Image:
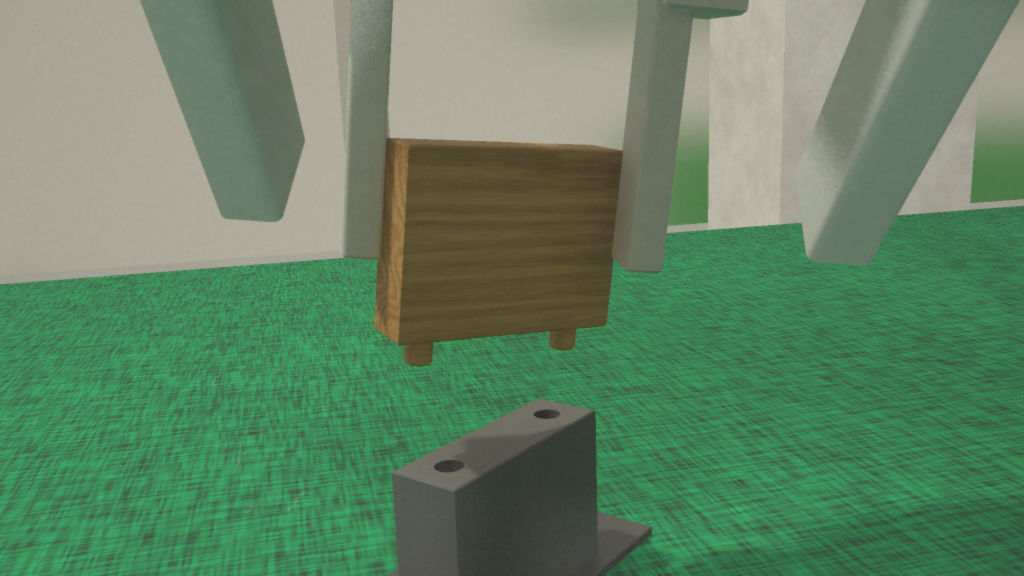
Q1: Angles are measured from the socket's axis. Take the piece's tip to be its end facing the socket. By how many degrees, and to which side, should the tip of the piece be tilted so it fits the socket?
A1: 7° to the right
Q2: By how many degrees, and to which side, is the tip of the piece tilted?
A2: 7° to the left
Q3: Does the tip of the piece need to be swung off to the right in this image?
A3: Yes.
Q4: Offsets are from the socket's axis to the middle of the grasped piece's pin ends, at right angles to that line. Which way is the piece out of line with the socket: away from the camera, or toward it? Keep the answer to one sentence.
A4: It is out of line toward the camera.
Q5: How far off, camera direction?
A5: 2.5 mm too close to the camera.
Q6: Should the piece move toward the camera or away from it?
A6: away
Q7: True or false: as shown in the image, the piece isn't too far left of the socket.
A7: False
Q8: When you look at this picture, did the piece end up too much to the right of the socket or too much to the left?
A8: left
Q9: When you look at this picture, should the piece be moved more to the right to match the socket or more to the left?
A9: right
